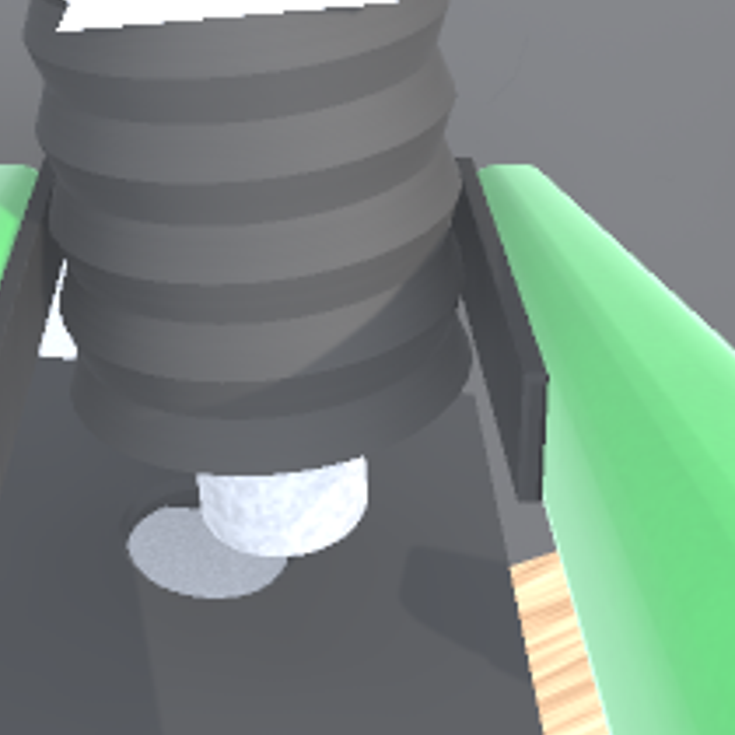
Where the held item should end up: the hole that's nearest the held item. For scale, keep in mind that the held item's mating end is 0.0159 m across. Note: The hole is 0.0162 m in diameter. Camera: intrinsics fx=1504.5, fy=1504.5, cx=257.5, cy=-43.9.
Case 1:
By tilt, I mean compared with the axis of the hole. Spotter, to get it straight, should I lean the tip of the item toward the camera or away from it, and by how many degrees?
Away from the camera, 3°
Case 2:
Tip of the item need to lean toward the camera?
No
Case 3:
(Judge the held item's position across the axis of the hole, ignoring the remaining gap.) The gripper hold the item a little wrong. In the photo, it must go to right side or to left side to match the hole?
Left side
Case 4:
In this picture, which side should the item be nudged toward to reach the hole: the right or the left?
It should be nudged toward the left.
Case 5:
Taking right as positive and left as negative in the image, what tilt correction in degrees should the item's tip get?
-10°
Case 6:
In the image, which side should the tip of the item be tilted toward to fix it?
Left
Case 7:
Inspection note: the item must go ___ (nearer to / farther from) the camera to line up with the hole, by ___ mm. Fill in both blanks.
Farther from, 4.4 mm
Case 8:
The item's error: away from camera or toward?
Toward the camera.
